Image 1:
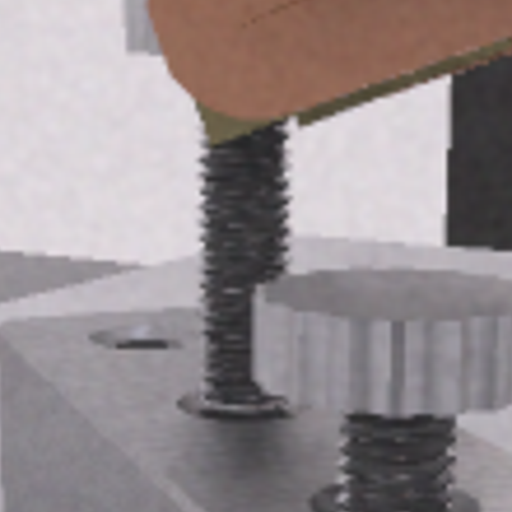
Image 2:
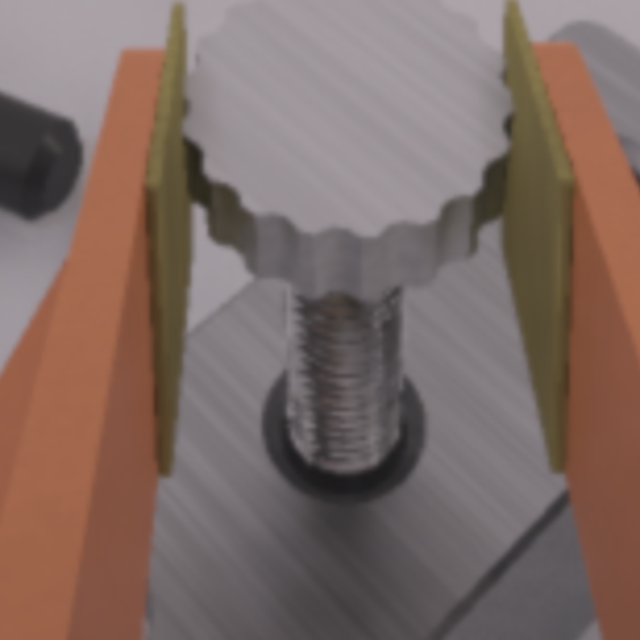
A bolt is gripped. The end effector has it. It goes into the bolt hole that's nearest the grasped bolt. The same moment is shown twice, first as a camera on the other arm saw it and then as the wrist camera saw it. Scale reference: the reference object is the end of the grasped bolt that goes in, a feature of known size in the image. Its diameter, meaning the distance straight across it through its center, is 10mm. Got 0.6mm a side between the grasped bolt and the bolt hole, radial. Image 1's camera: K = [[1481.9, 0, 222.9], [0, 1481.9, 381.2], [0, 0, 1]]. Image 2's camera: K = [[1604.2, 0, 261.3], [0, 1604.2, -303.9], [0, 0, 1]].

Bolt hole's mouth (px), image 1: x=244, y=403
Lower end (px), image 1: x=244, y=402
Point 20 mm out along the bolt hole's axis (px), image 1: x=244, y=214
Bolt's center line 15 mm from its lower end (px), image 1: x=244, y=261
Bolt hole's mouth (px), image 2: x=343, y=422
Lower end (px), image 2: x=343, y=421
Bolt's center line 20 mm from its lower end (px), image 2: x=345, y=286
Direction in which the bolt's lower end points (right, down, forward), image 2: [0.03, 0.81, 0.59]
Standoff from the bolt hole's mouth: 0.2 mm
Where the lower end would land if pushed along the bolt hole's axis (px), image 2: x=343, y=422
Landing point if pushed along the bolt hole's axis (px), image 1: x=244, y=403
